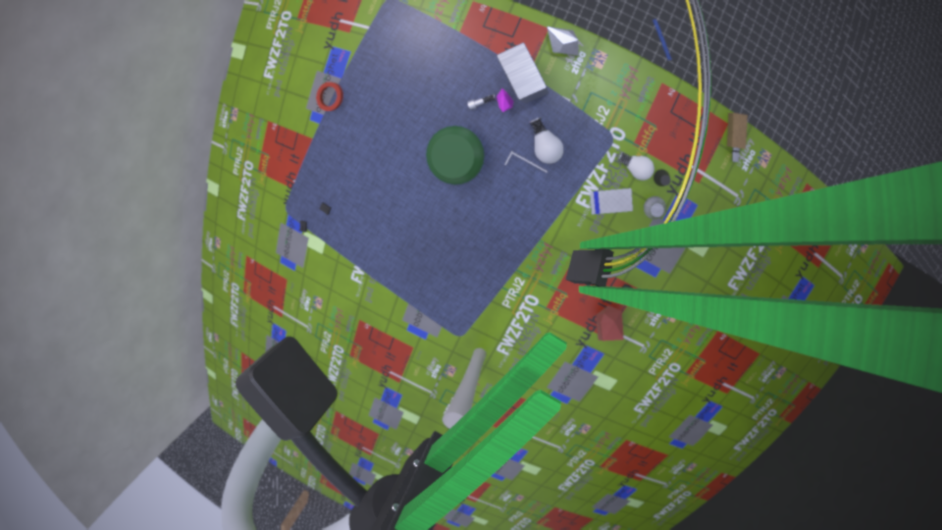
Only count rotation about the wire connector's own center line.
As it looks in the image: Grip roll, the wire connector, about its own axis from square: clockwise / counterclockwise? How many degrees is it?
Clockwise, 17°

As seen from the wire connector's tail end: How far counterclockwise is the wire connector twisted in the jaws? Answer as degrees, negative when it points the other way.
-17

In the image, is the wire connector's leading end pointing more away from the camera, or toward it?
Away
